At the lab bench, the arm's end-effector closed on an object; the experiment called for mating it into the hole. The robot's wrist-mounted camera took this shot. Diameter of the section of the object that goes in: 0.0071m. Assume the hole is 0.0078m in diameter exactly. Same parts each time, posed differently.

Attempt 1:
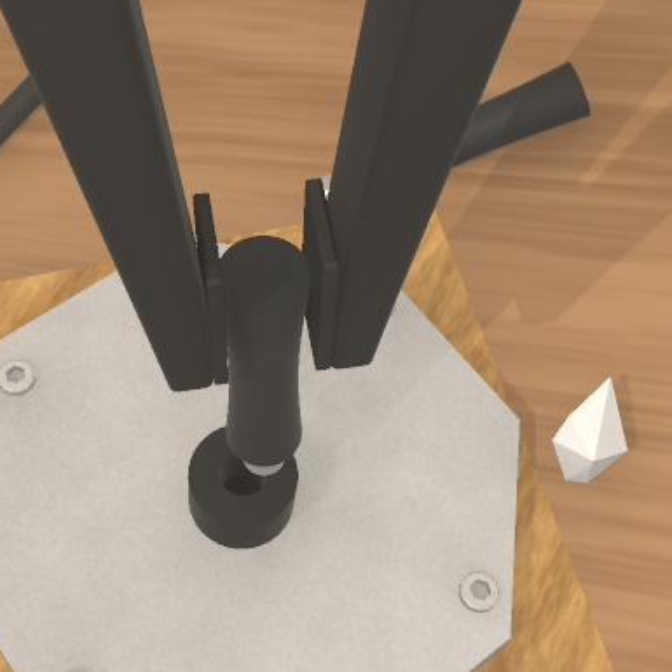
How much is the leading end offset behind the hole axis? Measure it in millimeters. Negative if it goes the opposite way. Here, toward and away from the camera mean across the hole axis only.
+1.8
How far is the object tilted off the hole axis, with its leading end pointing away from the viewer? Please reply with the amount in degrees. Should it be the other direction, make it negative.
+0.6
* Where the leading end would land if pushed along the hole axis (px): (262,465)

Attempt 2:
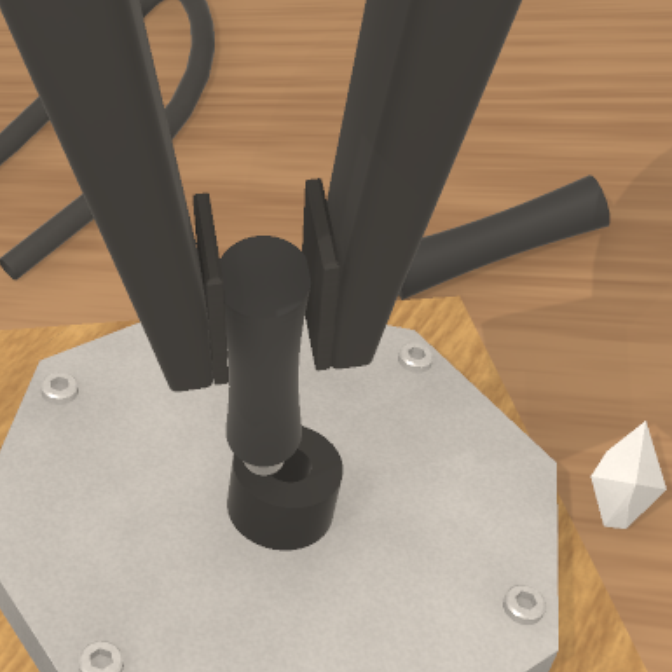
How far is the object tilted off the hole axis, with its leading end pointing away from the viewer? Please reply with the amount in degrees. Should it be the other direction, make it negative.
+19.5
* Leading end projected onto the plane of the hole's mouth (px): (263,461)

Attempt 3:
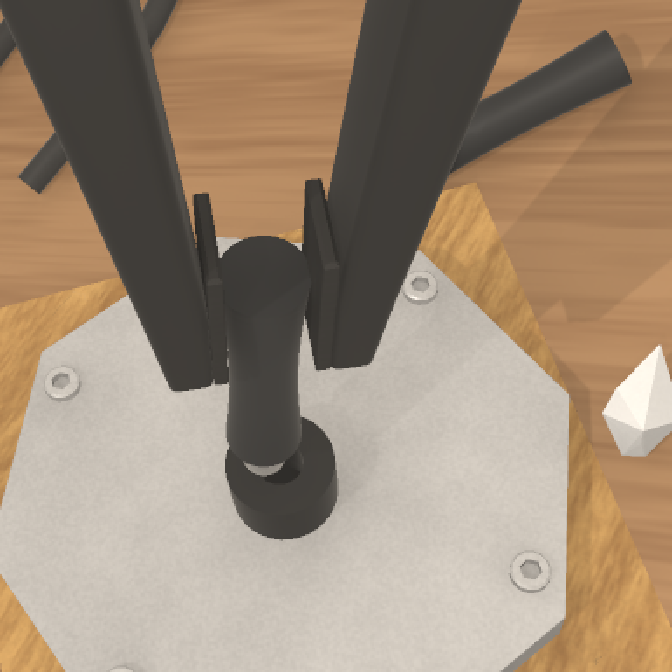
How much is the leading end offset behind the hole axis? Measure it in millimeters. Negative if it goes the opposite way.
+0.6
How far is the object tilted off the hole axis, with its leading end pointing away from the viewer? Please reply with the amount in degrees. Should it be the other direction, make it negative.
+3.0
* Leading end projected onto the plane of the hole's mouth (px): (265,462)

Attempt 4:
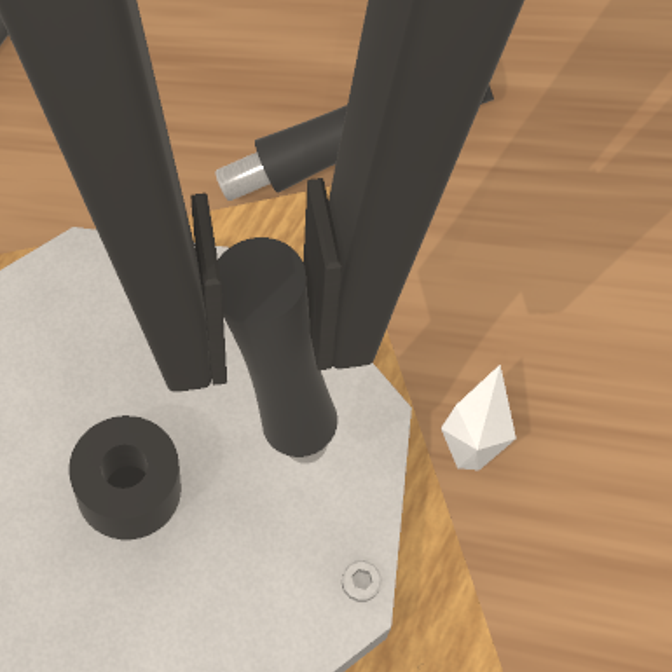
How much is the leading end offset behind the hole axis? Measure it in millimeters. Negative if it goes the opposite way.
+0.5
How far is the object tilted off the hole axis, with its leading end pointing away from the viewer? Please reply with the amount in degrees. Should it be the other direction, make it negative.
+0.8
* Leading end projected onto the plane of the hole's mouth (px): (304,456)
